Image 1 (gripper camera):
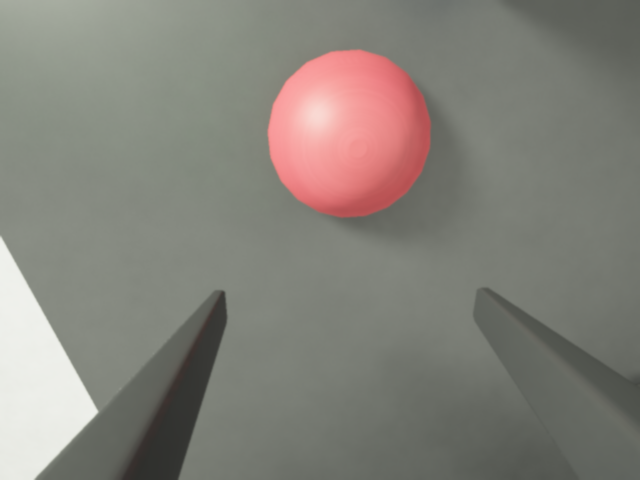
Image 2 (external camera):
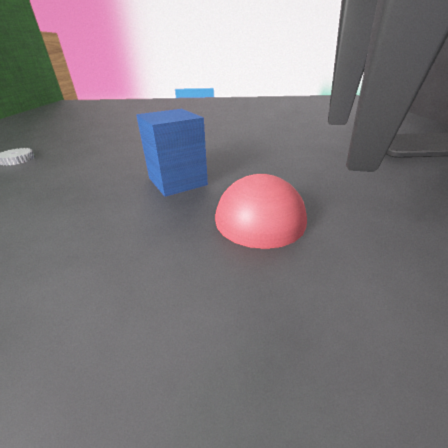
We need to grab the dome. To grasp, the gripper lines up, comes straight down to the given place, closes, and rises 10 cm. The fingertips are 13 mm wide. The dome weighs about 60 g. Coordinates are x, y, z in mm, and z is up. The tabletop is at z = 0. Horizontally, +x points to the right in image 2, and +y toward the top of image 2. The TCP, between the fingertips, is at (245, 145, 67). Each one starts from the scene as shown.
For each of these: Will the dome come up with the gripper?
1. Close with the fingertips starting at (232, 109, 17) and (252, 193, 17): No
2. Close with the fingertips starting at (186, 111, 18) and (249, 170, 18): No
